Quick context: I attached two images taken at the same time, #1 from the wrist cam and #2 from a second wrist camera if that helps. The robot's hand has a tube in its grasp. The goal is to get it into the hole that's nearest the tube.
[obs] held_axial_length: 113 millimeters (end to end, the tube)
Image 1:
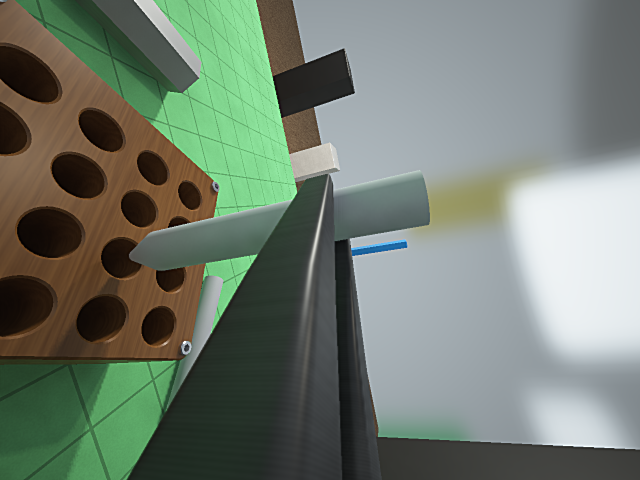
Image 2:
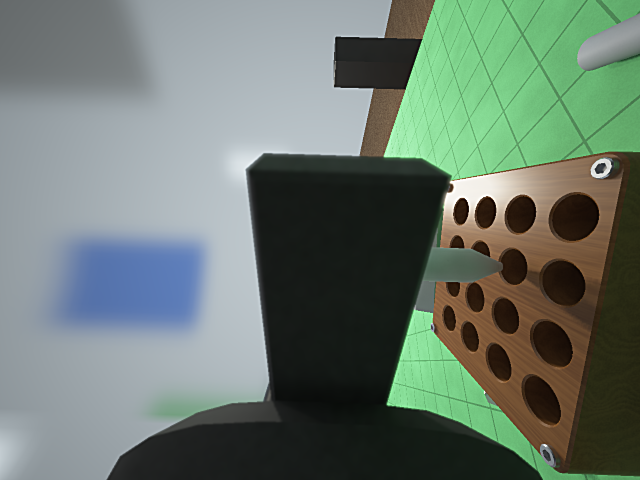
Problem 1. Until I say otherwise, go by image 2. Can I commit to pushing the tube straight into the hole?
Yes. It's lined up and straight, so guide it straight in.
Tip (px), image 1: (133, 256)
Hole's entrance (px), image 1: (124, 258)
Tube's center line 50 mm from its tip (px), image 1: (237, 235)
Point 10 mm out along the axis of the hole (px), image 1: (142, 254)
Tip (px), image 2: (500, 266)
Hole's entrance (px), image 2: (511, 266)
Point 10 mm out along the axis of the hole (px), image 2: (490, 266)
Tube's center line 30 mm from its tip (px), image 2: (436, 264)
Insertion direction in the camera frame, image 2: [1.00, 0.03, -0.01]
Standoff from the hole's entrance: 5.2 mm
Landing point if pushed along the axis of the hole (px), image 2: (511, 266)
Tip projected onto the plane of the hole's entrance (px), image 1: (124, 258)
